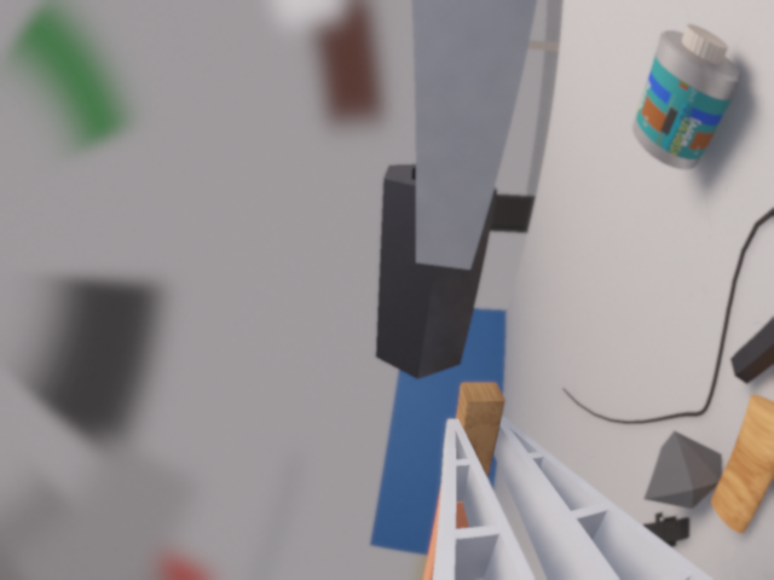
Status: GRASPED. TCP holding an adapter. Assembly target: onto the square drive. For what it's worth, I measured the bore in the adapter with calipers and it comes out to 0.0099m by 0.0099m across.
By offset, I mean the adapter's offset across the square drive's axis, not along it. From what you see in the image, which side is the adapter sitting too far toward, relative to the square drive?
The left

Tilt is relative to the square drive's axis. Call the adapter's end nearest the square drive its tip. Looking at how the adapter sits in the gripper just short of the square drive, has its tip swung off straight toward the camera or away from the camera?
Its tip has swung 19.2° away from the camera.

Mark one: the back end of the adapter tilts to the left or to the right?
right

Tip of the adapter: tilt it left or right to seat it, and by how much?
Right by 5.4°

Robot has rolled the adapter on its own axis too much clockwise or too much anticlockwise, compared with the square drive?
clockwise
